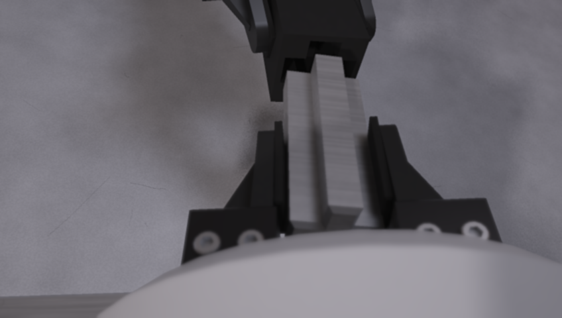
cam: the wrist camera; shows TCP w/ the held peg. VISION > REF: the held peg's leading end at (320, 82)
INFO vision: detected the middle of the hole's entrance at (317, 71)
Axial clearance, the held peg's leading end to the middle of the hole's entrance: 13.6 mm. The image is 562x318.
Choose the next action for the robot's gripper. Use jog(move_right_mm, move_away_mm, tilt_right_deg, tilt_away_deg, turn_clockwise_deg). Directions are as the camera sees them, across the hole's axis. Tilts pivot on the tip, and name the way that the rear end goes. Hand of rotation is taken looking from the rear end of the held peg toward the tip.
jog(0.1, 8.1, 7, 3, 0)

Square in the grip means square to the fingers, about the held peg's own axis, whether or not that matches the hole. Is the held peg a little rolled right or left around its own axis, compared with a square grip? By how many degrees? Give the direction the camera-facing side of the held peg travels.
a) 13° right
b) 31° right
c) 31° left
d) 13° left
a

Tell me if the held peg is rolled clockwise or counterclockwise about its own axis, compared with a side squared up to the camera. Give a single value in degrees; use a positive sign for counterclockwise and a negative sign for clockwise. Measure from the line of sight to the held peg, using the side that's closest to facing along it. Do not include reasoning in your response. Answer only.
-16
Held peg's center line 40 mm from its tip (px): (330, 197)
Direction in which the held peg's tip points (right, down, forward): [0.00, -0.76, 0.65]
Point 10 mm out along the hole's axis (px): (323, 93)
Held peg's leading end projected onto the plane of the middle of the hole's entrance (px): (312, 52)
